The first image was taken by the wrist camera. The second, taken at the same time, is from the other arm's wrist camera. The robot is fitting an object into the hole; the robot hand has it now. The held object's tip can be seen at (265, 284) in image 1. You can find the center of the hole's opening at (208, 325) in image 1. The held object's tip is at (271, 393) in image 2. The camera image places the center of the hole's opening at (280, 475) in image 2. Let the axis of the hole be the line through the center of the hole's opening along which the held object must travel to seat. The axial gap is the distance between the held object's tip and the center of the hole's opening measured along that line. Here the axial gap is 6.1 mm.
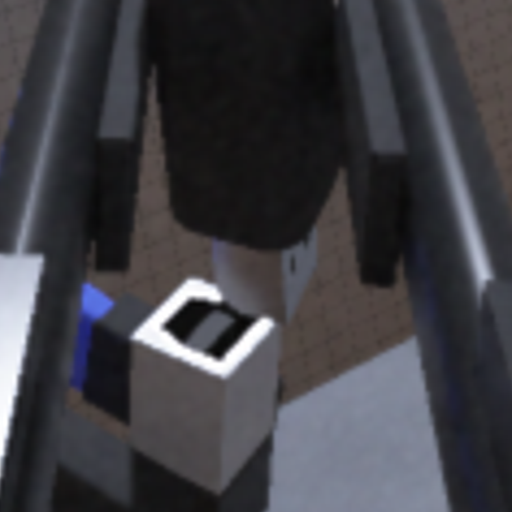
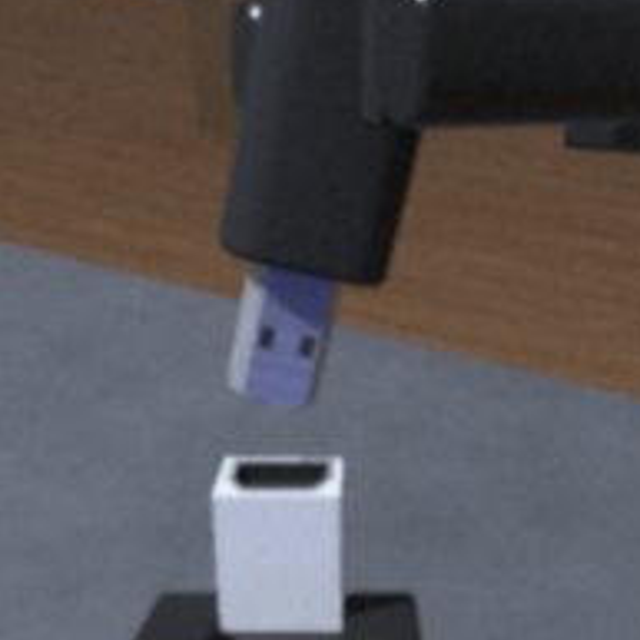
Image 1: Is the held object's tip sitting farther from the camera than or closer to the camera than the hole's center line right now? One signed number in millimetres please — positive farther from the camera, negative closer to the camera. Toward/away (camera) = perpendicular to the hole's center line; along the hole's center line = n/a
-1.6
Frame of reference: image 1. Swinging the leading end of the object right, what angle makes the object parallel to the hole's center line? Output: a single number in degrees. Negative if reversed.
-6
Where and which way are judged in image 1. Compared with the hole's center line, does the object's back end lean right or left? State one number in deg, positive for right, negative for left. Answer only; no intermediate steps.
-6
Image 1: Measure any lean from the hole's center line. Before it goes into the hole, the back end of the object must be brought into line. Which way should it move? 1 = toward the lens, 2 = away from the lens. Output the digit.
2
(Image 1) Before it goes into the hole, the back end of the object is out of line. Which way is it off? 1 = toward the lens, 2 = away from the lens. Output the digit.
1
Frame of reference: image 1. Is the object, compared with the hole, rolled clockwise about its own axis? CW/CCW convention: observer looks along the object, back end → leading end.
no
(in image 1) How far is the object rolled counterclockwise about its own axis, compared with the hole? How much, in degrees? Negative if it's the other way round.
7
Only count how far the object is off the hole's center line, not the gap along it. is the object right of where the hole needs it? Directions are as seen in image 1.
yes
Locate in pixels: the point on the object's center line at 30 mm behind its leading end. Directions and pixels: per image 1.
(244, 27)
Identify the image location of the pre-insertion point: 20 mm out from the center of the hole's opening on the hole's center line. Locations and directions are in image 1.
(217, 139)
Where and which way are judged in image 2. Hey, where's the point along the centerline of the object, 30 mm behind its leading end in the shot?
(348, 38)
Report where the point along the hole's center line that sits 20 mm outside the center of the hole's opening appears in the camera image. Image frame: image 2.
(272, 243)
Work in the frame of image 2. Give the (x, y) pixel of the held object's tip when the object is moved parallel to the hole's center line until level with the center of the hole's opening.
(274, 457)
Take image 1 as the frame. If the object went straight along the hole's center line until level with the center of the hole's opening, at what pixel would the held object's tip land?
(262, 340)
